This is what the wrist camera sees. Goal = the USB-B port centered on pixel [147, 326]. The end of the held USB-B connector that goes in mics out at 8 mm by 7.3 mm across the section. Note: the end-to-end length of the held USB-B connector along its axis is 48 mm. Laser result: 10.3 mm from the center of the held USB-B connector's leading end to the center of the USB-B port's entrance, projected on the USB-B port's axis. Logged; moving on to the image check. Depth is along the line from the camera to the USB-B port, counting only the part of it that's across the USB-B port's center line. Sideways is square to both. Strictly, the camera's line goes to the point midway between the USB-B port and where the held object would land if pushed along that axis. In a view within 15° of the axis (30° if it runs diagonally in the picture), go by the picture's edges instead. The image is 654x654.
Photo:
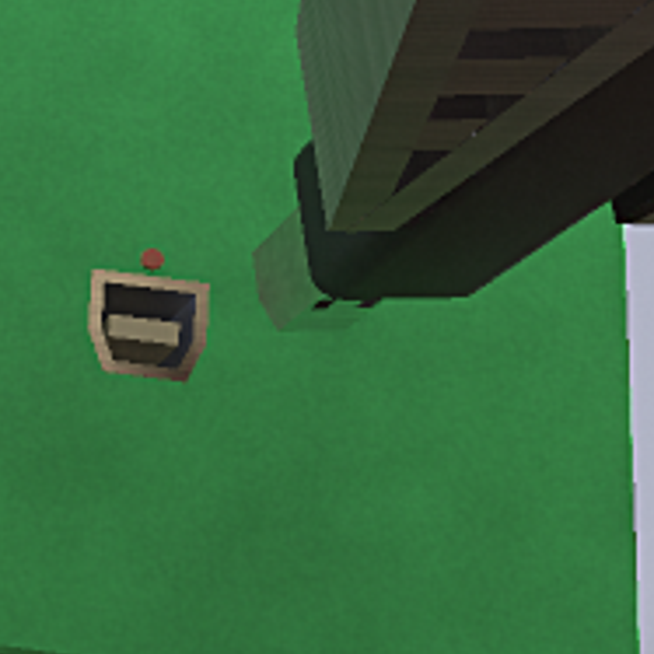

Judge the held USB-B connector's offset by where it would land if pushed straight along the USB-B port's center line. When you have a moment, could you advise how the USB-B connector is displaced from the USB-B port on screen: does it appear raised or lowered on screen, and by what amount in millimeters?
Lowered, 7.2 mm
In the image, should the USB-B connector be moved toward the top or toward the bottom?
Top
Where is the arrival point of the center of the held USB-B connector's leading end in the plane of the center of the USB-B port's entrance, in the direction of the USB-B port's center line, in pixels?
(247, 340)
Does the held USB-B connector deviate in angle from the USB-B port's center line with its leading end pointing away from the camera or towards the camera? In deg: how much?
0.0 deg
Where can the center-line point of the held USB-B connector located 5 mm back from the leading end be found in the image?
(334, 265)
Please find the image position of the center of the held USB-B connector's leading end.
(303, 291)
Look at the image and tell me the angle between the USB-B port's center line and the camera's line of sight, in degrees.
31.2 deg
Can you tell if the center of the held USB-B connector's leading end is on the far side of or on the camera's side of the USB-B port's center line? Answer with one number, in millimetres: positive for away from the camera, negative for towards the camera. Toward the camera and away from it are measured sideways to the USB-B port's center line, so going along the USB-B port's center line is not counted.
5.6
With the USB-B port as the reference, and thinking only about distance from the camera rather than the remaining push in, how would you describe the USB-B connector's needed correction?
Closer to the camera
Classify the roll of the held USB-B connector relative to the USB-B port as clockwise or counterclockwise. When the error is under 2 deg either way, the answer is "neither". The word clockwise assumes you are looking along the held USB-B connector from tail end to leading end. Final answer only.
counterclockwise
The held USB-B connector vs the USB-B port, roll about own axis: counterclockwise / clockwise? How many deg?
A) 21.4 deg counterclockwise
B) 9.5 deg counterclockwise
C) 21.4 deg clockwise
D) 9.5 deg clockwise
B
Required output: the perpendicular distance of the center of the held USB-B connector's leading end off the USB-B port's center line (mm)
9.2 mm
